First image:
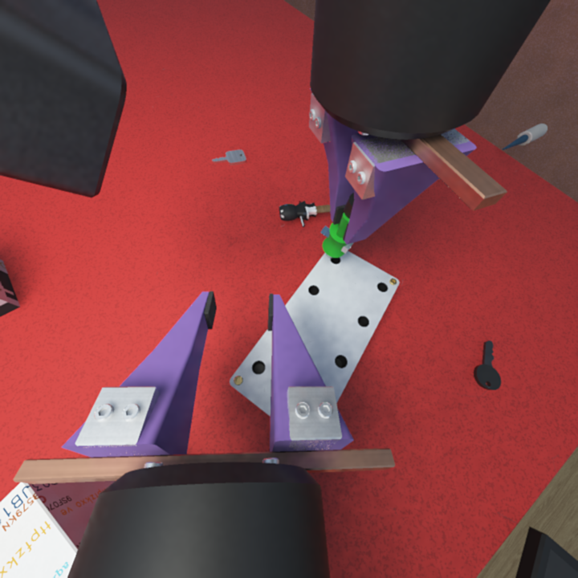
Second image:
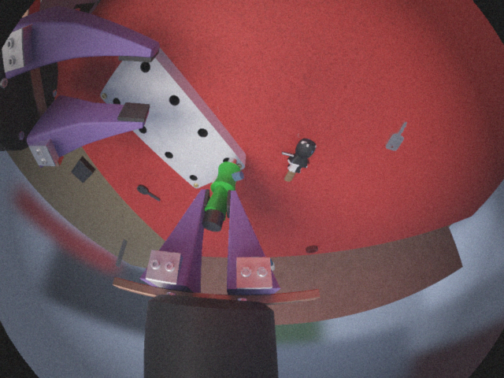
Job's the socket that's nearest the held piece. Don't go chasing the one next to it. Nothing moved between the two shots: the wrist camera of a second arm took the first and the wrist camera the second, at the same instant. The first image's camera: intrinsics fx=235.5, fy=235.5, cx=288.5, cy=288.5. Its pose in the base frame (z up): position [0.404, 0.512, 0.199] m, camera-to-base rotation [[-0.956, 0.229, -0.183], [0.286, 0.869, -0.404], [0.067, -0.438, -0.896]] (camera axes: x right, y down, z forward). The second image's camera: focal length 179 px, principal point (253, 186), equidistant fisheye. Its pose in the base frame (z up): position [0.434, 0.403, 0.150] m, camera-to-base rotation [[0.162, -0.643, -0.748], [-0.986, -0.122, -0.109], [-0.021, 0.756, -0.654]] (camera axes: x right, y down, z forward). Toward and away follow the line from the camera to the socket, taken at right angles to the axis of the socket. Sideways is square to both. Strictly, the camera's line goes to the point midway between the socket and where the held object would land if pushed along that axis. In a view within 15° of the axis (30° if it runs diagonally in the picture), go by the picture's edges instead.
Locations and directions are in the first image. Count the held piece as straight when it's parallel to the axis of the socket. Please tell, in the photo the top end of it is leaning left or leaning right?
right
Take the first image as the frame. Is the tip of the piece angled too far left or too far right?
Too far left
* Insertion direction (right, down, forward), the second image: [0.02, -0.76, 0.65]
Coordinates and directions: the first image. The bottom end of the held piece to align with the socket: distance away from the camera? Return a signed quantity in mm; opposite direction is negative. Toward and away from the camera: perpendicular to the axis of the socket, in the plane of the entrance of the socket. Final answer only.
-1.4
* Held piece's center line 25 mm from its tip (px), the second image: (226, 179)
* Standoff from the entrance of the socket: 3.1 mm
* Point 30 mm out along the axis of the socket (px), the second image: (223, 184)
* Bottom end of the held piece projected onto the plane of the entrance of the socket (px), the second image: (233, 158)
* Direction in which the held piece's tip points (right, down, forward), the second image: [0.14, -0.74, 0.66]
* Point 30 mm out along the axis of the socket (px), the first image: (344, 239)
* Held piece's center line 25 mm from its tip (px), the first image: (338, 239)
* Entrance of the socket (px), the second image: (227, 161)
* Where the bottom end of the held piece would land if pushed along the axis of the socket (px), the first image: (329, 256)
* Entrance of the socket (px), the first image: (335, 259)
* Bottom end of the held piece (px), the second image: (232, 161)
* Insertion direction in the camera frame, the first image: [-0.07, 0.44, 0.90]
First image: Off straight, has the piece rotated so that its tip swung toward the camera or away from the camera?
Away from the camera
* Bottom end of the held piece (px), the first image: (330, 254)
